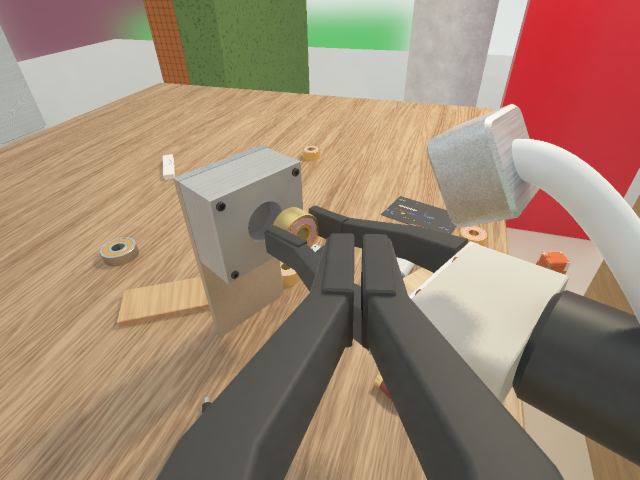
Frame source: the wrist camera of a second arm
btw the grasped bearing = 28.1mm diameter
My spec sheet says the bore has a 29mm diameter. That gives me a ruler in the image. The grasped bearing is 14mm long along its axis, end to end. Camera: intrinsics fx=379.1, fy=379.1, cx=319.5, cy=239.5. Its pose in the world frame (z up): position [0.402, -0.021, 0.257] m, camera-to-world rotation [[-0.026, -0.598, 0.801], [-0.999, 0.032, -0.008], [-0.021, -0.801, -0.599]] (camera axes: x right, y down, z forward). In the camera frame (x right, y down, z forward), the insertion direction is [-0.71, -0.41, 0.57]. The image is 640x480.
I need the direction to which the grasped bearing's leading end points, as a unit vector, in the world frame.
[0.76, 0.64, -0.06]
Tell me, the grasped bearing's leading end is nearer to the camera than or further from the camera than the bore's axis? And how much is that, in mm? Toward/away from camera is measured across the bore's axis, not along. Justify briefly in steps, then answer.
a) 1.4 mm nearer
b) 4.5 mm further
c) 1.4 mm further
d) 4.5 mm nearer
Leading end at (289, 227), bore at (265, 221)
Gap along the axis ≈ 16.0 mm
Pushed straight in, it lands at (273, 218)
Its miss has a component of 4.6 px further from the camera
Scale that way ≈ 1.02 px/mm
Offset = 4.6 / 1.02 = 4.5 mm
=> b
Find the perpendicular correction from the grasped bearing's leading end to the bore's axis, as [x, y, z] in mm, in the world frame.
[-4.5, 4.6, 0.3]
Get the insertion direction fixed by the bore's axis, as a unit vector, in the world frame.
[0.72, 0.70, 0.00]
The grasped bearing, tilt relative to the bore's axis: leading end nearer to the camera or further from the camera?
Further
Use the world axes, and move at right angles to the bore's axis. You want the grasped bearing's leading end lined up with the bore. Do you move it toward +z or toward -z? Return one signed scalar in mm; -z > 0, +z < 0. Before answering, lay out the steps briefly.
Move toward the bottom of the picture ≈ 4.6 mm, along [-0.52, 0.54, -0.67]
Move further from the camera ≈ -4.5 mm, along [0.46, -0.48, -0.75]
z: 4.6 × -0.67 + -4.5 × -0.75 = 0.3 mm
=> -0.3
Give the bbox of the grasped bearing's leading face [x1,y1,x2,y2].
[271, 207, 305, 247]
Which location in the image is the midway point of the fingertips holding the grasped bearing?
(292, 228)
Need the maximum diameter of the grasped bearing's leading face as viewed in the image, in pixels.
43
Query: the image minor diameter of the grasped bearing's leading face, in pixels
30
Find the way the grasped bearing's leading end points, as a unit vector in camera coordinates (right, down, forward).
[-0.66, -0.39, 0.64]
